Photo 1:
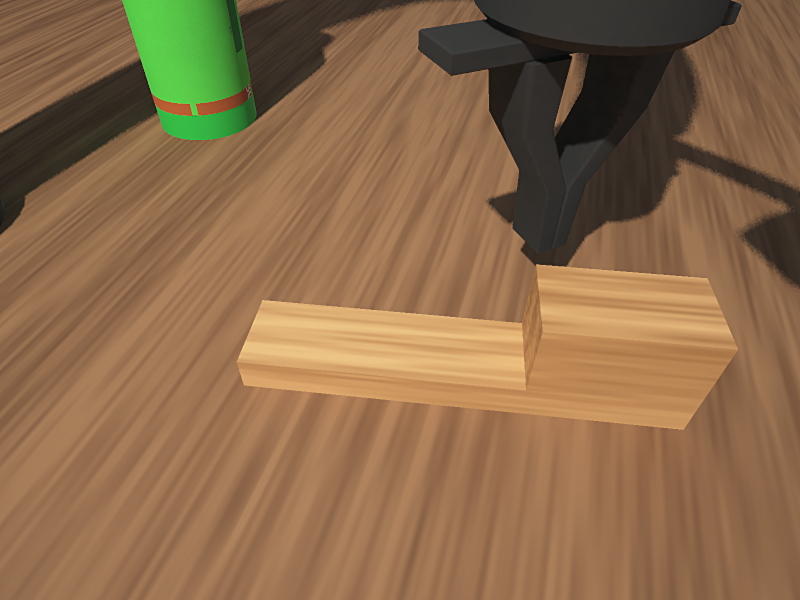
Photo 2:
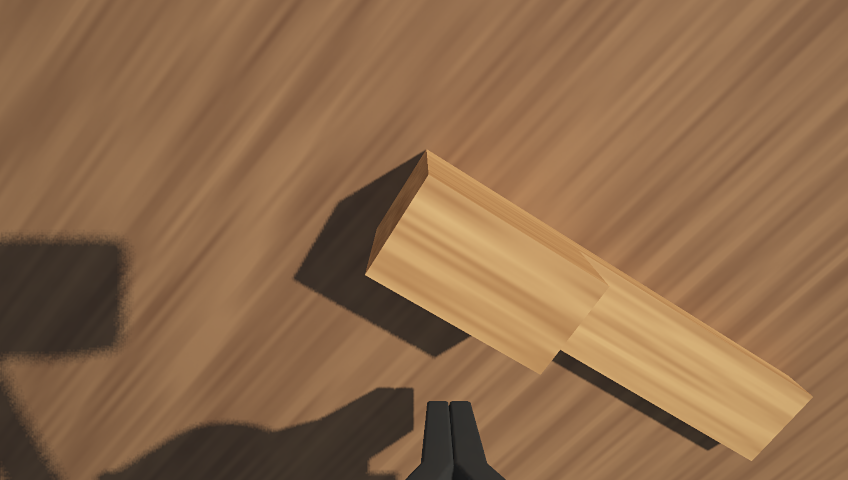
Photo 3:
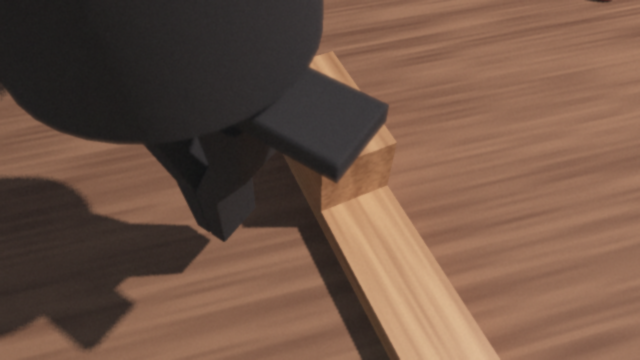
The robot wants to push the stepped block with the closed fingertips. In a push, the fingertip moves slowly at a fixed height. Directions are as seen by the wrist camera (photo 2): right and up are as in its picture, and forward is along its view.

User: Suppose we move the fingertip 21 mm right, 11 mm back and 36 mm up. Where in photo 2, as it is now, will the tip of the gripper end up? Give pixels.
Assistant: (523, 312)

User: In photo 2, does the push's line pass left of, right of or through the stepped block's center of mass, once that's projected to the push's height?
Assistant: Left of it

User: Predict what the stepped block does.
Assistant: It slides, and turns clockwise by about 10° (seen from above).
